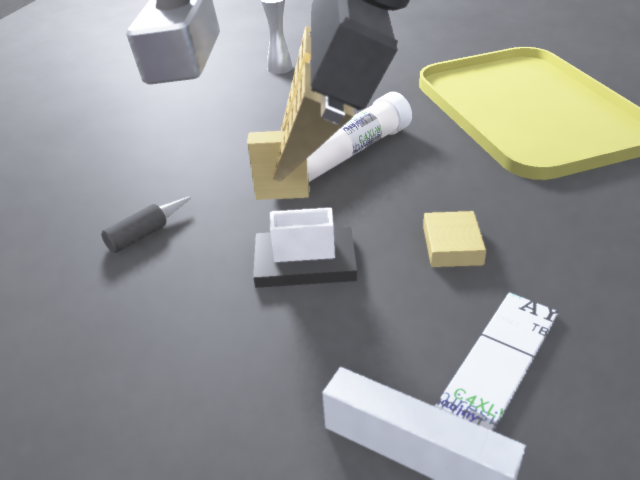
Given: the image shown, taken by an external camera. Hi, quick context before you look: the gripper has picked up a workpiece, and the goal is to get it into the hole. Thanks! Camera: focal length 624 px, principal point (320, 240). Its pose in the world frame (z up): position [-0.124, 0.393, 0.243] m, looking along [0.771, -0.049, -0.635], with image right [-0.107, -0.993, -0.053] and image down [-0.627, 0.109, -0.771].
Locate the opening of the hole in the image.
(301, 217)
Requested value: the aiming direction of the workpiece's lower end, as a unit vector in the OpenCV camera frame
[0.05, 0.77, 0.63]
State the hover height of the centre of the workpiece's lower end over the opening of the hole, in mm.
8.2 mm
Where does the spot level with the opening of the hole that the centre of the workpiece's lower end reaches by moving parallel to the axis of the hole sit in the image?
(283, 204)
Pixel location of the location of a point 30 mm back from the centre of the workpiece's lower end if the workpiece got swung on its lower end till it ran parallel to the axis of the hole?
(277, 146)
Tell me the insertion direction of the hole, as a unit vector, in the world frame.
[0.00, 0.00, -1.00]
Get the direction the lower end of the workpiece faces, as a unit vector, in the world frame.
[0.00, 0.00, -1.00]
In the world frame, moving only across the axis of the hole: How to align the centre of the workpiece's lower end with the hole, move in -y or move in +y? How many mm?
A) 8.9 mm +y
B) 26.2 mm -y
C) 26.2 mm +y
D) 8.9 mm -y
D
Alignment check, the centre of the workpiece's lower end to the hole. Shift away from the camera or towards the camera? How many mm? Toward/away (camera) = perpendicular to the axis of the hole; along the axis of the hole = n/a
towards, 14.3 mm
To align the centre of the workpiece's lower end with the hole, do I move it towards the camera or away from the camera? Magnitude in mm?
towards, 14.3 mm
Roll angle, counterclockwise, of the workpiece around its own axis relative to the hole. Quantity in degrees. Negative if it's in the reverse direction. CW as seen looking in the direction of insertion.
-2
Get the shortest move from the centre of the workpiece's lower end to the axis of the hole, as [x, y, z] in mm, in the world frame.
[-14.4, -8.9, 0.0]
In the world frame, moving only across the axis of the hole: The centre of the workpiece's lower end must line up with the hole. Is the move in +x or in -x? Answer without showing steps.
-x
